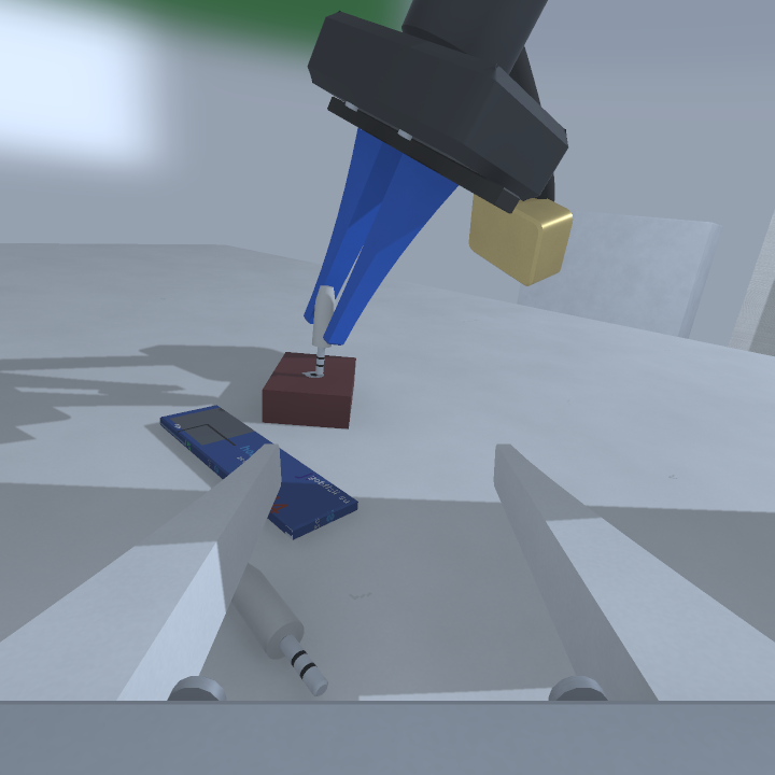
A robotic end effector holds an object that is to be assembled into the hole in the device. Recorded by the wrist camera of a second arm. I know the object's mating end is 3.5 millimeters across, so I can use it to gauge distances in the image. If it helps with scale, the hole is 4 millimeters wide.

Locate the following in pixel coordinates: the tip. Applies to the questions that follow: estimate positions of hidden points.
[319, 374]

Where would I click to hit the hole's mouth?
[314, 374]

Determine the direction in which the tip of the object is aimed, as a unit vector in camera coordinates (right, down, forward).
[-0.13, 0.95, 0.30]

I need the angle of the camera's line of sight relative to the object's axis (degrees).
73.2°

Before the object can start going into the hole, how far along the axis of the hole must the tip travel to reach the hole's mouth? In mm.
1 mm

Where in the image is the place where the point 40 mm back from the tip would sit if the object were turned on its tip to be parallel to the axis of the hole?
[323, 287]

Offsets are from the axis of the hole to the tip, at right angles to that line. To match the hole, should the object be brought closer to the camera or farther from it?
Farther

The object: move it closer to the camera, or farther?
Farther

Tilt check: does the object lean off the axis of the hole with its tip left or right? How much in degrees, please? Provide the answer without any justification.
left, 2.1°

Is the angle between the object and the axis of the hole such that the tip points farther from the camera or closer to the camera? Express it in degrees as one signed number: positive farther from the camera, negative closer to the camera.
-2.3

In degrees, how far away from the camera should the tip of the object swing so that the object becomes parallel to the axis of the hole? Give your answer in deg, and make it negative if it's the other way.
+2.3
